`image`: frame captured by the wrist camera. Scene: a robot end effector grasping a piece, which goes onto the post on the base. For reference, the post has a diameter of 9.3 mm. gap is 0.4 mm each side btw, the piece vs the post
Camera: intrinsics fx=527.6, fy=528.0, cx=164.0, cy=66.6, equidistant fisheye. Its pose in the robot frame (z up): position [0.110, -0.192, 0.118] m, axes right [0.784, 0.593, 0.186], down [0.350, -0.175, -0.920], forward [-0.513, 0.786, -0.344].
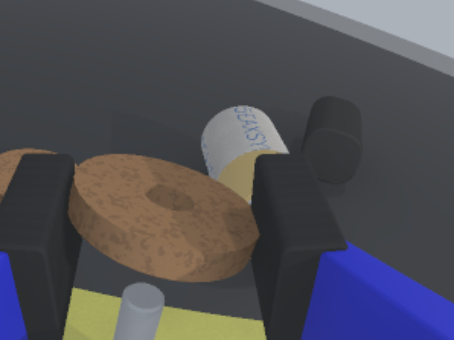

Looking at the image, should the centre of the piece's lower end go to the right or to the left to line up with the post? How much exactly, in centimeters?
right, 0.03 cm
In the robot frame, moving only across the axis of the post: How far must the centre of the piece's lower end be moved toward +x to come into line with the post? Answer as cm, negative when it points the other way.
0.06
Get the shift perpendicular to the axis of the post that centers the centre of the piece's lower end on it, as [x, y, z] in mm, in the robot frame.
[0.6, -0.5, 0.0]
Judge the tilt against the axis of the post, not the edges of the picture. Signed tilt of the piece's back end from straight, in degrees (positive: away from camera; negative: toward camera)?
+9.3°
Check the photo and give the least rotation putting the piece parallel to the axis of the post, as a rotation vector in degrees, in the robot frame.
[11, 0, 0]
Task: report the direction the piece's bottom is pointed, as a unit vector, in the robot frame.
[0.00, -0.18, -0.98]
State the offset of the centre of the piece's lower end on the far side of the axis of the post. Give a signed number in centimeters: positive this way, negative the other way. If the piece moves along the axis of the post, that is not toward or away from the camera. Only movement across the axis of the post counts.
0.07
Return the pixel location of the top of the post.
[144, 295]
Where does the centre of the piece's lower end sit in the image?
[159, 225]
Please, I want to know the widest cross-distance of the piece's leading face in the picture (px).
189 px
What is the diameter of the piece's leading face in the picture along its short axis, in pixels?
89 px
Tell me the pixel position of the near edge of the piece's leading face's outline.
[149, 276]
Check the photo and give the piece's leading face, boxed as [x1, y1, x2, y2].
[66, 179, 249, 283]
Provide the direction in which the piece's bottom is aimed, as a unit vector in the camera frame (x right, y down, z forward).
[-0.29, 0.94, 0.19]
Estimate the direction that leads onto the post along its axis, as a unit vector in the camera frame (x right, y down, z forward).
[-0.19, 0.92, 0.34]
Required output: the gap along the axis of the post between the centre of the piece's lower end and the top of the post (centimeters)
1.94 cm
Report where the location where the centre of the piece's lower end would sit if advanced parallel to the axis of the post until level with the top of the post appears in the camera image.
[143, 293]
